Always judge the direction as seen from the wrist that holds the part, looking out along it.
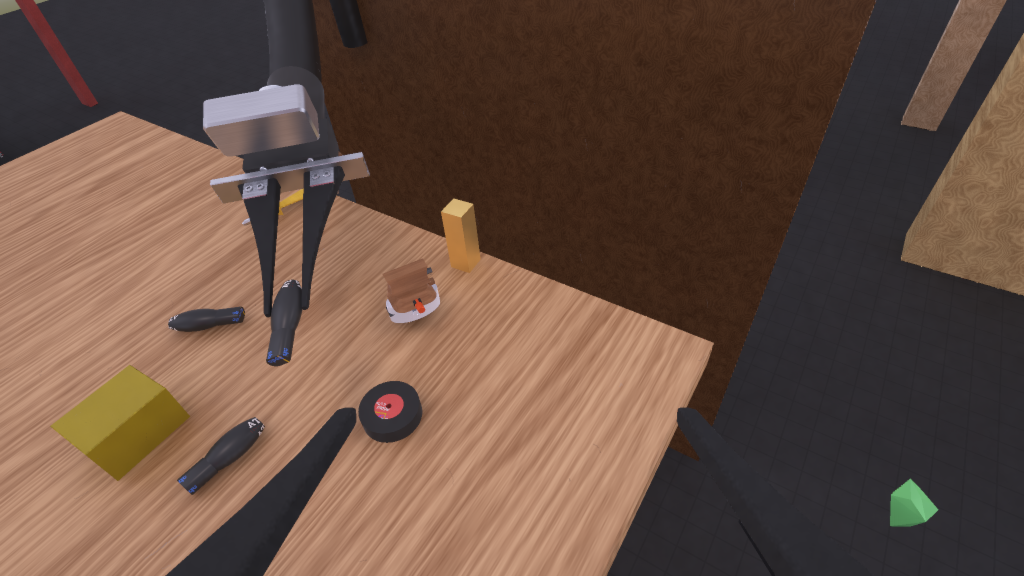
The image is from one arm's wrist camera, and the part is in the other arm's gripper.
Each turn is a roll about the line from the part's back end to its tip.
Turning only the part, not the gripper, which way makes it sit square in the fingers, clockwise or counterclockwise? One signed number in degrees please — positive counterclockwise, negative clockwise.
+24
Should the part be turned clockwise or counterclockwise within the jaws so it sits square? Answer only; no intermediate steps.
counterclockwise
